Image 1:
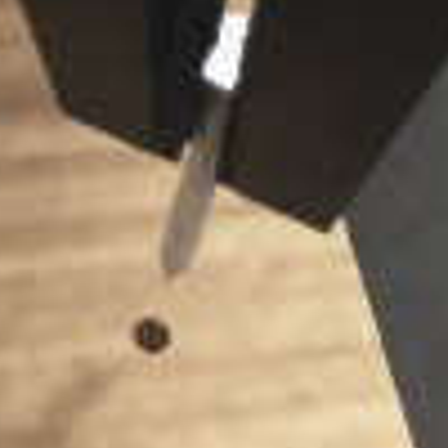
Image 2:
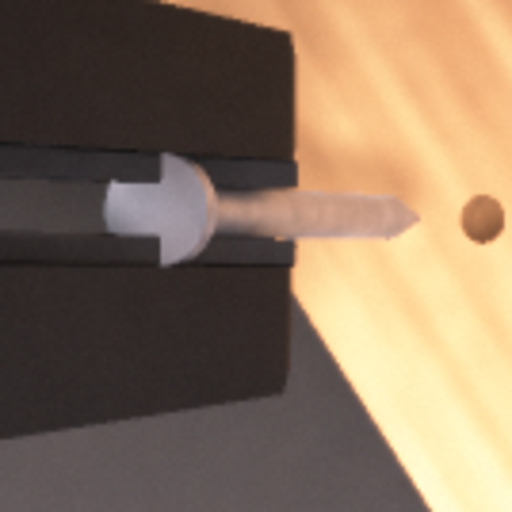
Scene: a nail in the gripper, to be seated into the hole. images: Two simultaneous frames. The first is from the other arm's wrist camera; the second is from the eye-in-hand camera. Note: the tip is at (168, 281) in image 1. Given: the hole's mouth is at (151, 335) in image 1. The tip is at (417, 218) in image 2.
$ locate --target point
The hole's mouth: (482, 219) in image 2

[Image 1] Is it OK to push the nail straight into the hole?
Yes. It's lined up and straight, so guide it straight in.
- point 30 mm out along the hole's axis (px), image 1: (211, 133)
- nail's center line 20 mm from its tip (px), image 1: (211, 140)
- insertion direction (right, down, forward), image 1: [-0.08, 0.57, 0.82]
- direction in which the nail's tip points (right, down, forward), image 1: [-0.08, 0.57, 0.82]
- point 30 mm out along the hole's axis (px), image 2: (252, 210)
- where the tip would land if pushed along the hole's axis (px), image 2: (481, 221)
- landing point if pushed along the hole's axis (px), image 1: (152, 336)
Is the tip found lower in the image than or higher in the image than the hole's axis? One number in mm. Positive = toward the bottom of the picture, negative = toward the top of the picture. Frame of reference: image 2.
+0.1
